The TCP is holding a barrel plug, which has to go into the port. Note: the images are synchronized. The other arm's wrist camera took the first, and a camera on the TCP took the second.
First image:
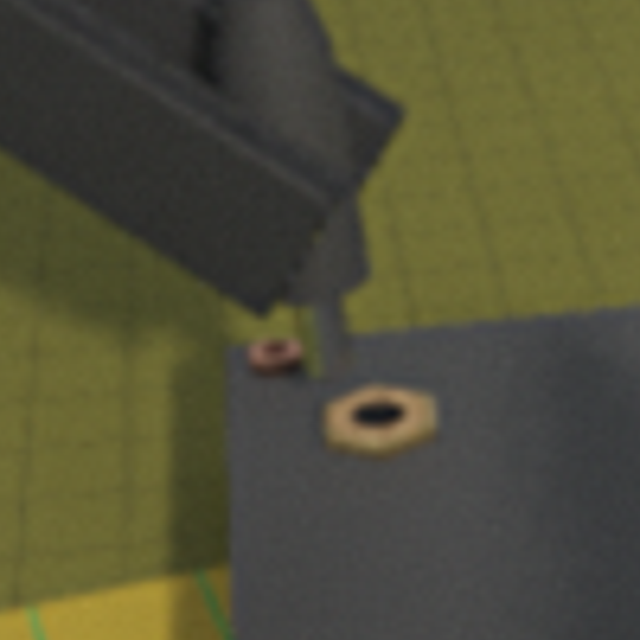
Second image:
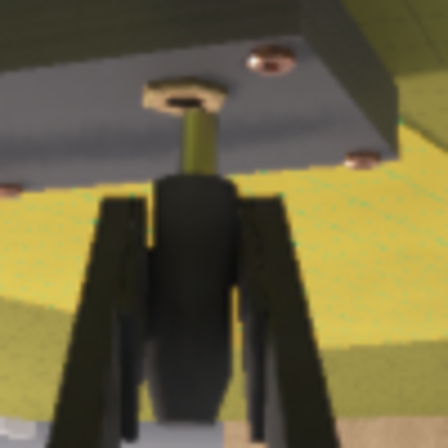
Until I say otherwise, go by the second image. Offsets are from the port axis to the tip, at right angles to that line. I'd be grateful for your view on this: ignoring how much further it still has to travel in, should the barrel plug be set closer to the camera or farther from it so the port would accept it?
farther

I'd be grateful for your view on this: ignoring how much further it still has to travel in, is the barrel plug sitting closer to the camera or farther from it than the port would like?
closer

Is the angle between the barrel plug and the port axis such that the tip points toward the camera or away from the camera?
away

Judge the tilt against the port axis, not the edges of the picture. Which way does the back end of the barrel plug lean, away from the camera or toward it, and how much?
Toward the camera, 4 degrees.

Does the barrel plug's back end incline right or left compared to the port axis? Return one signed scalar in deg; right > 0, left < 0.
-2

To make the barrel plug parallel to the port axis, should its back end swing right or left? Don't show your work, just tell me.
right
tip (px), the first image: (330, 371)
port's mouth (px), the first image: (378, 414)
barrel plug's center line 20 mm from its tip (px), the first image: (299, 201)
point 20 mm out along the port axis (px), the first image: (362, 242)
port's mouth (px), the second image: (184, 102)
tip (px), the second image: (199, 112)
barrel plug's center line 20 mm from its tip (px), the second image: (193, 250)
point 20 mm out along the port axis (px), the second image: (181, 236)
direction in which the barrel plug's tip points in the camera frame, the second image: [0.05, -0.95, 0.32]
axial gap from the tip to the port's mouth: 3.4 mm
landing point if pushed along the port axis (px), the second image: (200, 89)
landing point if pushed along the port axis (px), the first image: (333, 399)
